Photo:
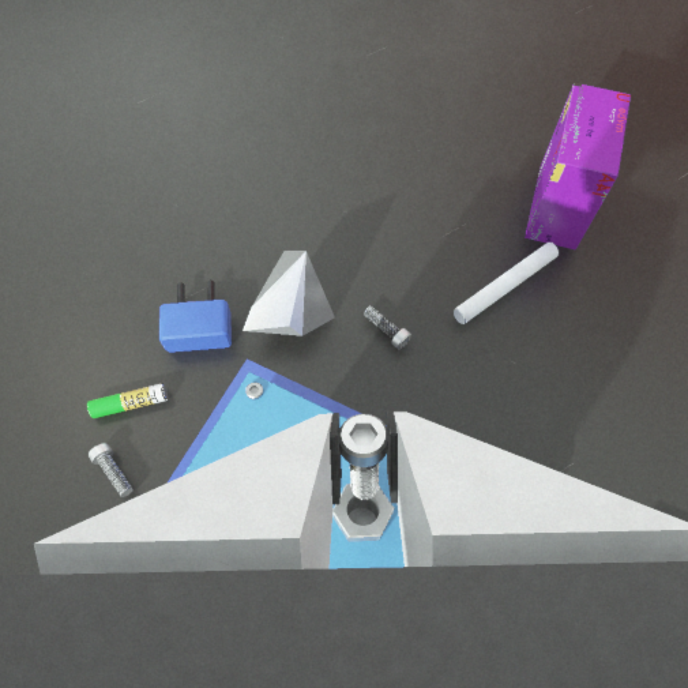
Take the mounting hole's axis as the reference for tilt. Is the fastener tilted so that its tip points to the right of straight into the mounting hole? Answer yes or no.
yes
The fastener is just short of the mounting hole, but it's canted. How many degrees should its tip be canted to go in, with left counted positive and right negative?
+2°
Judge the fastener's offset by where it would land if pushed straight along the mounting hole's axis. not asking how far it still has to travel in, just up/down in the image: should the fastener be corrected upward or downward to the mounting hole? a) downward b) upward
a
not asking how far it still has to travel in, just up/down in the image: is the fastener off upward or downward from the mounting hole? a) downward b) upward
b
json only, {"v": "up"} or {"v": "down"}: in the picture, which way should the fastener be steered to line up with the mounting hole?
{"v": "down"}
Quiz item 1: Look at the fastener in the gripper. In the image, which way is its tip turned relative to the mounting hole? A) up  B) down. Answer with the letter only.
B
